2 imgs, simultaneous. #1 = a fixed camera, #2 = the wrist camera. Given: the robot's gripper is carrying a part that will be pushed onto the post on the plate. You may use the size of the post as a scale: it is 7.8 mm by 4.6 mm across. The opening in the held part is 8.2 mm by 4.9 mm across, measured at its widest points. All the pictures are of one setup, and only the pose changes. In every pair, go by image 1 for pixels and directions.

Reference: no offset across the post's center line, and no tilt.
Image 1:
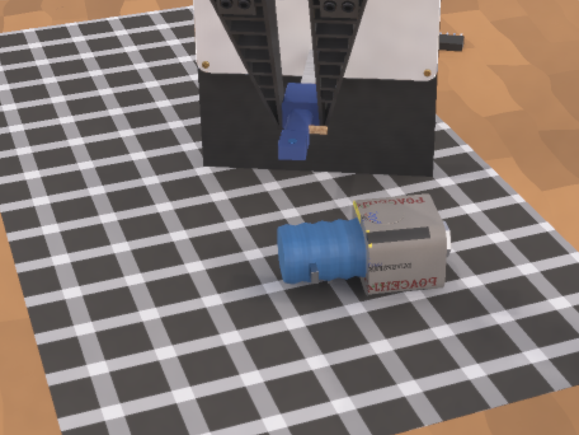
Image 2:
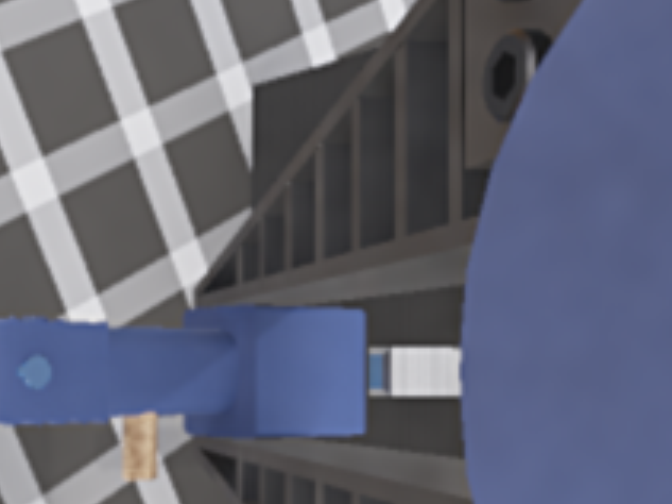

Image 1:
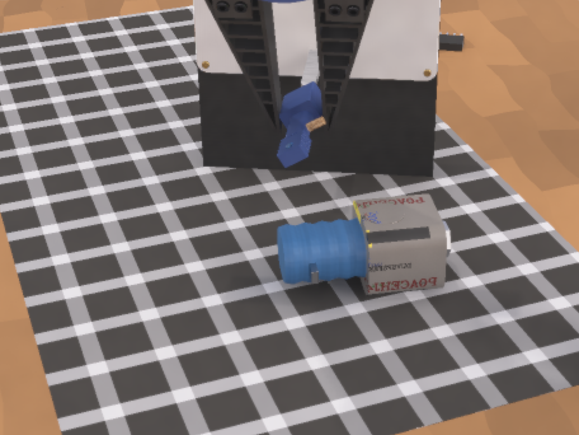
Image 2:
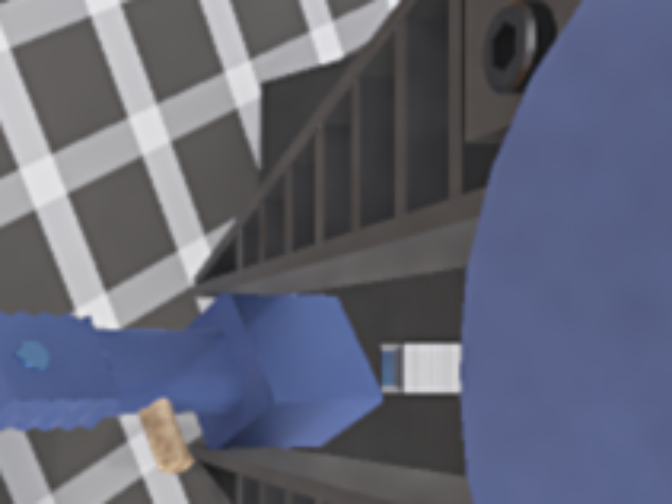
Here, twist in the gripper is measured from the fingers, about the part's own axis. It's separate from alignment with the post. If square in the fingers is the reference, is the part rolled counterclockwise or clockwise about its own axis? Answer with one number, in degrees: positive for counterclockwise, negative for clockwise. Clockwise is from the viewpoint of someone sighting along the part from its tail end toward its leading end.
31

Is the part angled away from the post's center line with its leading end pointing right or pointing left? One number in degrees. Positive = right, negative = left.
0

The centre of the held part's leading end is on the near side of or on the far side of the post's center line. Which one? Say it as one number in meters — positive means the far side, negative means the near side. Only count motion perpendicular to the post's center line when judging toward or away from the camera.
0.0011
